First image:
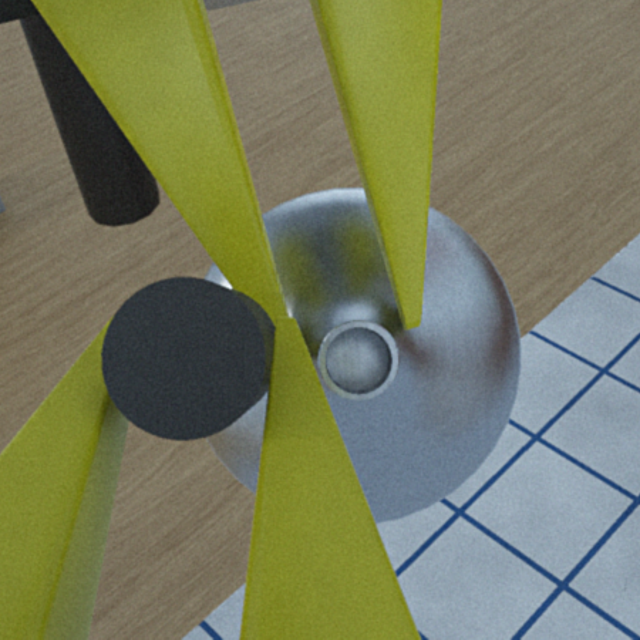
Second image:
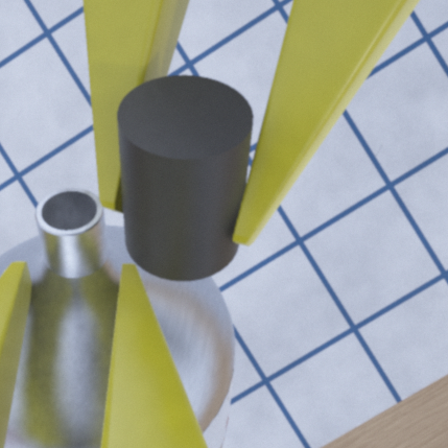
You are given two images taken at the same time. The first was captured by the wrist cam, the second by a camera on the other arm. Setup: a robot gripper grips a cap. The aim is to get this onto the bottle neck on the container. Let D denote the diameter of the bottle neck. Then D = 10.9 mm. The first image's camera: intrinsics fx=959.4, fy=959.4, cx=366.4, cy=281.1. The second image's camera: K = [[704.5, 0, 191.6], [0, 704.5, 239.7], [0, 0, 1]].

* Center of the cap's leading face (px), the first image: (213, 352)
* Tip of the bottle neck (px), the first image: (358, 360)
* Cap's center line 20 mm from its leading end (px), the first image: (188, 357)
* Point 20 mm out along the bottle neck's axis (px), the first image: (363, 365)
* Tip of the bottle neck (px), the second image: (69, 210)
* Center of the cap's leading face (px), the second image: (182, 238)
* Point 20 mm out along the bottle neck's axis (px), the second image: (53, 108)
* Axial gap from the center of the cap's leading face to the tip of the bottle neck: 0.06 cm
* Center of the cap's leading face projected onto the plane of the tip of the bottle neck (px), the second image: (182, 240)
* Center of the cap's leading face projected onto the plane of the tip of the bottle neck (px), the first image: (214, 352)
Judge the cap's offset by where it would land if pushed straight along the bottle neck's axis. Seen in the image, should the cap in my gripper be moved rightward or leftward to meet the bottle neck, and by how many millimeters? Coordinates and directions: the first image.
Rightward, 19.1 mm
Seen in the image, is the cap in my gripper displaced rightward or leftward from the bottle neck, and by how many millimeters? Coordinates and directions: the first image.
Leftward, 19.1 mm
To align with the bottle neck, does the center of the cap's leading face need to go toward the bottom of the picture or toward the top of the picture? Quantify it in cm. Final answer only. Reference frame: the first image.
Down, 0.11 cm
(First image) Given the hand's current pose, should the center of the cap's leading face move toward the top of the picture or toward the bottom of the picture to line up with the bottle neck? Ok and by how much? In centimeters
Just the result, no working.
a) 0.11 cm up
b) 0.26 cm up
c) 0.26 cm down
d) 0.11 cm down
d
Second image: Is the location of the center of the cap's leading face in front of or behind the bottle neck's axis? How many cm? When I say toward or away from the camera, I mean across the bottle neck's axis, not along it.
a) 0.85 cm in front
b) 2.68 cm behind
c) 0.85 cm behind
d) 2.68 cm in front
a
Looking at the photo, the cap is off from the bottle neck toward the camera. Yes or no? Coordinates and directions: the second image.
Yes
